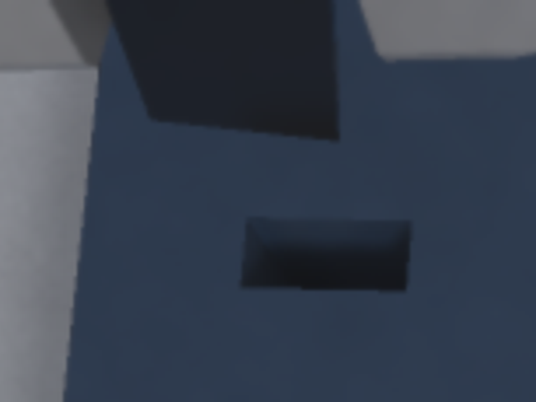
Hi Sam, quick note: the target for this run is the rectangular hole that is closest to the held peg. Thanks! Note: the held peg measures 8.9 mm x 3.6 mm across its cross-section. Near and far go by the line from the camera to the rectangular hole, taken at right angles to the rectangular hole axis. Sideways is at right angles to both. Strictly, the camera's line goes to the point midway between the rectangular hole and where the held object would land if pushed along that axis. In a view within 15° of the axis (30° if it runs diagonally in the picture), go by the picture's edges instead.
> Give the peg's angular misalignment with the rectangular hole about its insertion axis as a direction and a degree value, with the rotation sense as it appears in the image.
anticlockwise 3 deg

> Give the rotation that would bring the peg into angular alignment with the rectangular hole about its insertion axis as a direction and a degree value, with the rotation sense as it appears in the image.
clockwise 3 deg

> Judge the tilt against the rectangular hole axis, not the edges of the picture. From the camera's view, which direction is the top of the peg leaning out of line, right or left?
Right

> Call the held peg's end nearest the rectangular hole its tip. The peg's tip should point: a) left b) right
b

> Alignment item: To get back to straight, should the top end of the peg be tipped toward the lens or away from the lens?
The top end should be tipped 21° away from the lens.

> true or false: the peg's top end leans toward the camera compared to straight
true

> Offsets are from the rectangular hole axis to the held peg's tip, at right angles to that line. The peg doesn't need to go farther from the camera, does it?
No, it doesn't.

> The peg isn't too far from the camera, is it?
Yes, it is.
